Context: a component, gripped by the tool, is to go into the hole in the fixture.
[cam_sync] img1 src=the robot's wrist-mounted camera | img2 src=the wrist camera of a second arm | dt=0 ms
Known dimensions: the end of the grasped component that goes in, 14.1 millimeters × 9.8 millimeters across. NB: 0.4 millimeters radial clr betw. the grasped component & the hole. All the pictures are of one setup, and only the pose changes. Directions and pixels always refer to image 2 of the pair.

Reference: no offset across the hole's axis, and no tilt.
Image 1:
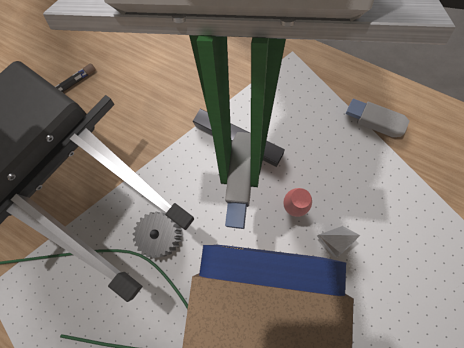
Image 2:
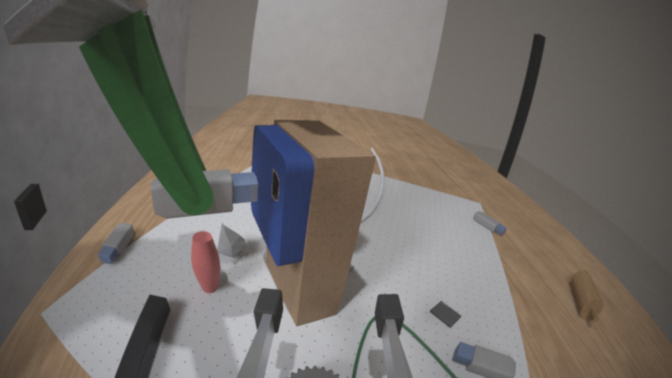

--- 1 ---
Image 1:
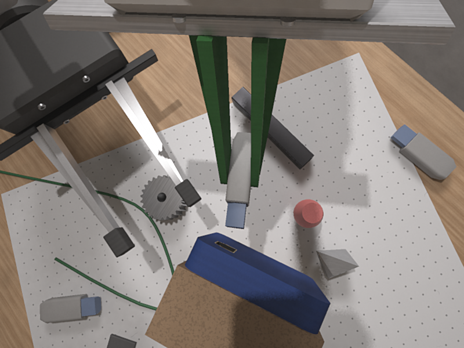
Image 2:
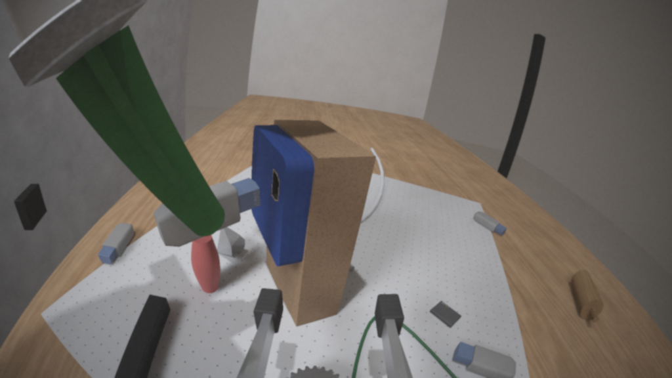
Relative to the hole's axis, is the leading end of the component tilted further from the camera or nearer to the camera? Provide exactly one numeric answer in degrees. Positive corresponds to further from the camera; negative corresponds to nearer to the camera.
14.4
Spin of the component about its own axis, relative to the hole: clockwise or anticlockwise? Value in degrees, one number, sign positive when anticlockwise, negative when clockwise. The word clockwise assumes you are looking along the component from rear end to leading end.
1.4
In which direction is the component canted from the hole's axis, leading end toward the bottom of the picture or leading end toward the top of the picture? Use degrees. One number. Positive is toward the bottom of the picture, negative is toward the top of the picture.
-13.0
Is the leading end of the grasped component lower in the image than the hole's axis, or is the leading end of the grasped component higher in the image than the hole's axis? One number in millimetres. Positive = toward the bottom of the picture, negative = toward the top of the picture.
2.4
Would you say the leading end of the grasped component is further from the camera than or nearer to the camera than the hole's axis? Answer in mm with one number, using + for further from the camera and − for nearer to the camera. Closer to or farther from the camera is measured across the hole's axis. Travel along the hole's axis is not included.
1.2
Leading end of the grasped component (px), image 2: (255, 193)
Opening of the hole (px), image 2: (275, 186)

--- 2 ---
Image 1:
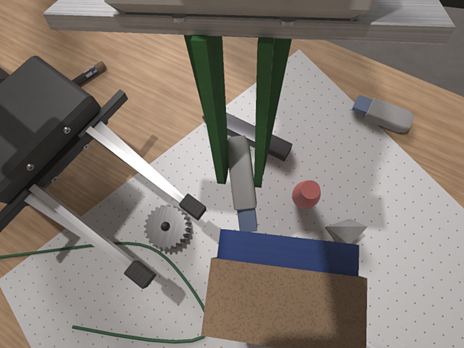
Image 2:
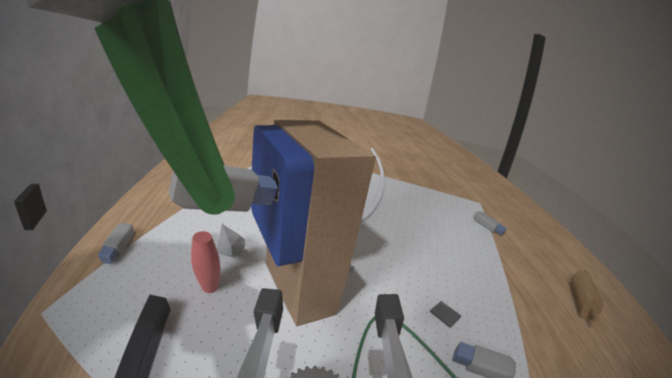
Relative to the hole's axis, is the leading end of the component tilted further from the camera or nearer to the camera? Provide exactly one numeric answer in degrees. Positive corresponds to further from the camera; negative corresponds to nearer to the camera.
19.2
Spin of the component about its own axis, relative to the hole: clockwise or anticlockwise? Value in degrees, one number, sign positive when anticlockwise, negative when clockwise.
0.0
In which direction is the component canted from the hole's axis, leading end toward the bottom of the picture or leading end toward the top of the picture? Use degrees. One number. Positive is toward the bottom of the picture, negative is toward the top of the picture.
8.9
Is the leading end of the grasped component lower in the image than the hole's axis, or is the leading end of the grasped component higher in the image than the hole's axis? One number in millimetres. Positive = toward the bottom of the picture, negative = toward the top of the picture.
2.9
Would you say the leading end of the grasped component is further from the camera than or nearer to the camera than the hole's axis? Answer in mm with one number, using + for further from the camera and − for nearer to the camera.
1.9
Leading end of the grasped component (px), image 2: (270, 192)
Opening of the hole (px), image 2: (275, 186)

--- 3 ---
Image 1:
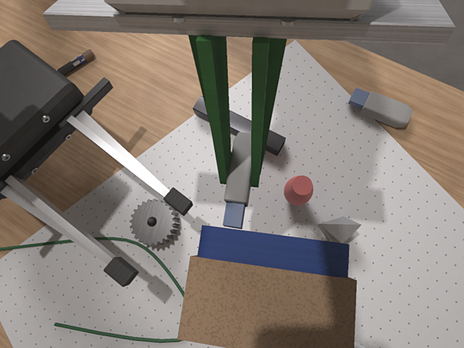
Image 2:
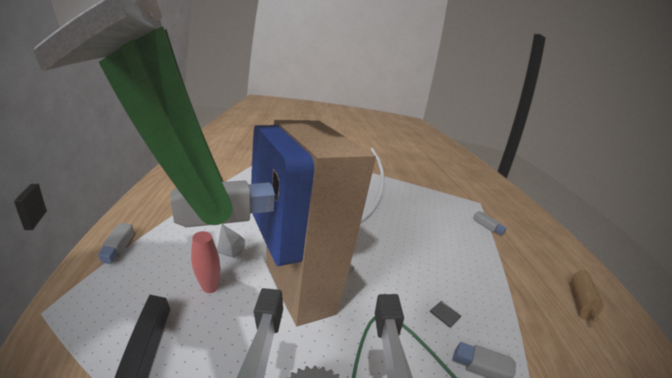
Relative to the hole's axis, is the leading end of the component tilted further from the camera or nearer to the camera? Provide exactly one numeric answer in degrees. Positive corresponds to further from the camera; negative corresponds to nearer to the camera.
-1.4
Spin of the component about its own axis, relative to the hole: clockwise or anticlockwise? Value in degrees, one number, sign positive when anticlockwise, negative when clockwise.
-0.4
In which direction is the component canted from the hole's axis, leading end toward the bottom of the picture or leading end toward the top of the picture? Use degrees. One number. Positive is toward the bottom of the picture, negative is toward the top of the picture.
0.7
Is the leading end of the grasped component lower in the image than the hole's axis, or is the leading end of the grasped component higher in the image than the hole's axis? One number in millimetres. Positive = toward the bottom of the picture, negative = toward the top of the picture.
6.1
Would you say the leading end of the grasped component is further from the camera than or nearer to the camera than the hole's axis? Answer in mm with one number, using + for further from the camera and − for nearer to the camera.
2.8
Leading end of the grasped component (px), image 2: (272, 198)
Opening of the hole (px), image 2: (275, 186)

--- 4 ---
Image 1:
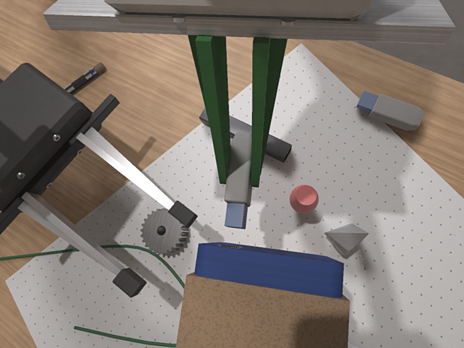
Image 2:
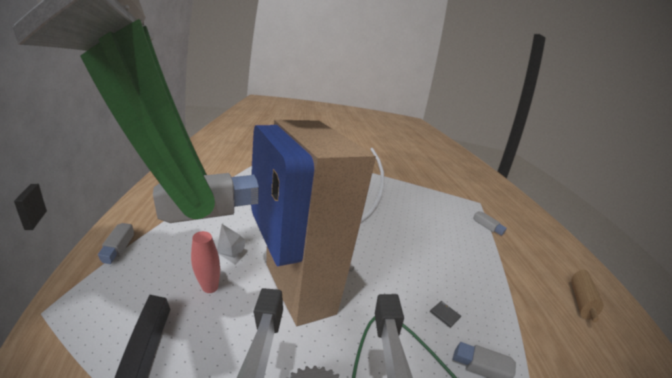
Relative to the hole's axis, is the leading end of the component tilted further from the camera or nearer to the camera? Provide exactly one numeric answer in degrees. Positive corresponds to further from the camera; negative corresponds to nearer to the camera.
-0.1
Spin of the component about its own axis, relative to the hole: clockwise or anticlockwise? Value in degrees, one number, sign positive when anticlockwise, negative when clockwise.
-1.3
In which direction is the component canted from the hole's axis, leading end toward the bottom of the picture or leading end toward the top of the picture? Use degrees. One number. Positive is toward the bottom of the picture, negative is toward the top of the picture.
-1.6
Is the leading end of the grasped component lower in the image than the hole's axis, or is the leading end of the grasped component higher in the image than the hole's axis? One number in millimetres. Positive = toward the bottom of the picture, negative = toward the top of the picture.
1.3
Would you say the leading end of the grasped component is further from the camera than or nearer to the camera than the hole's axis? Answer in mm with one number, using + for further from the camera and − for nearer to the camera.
2.0
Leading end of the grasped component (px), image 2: (256, 190)
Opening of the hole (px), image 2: (275, 186)
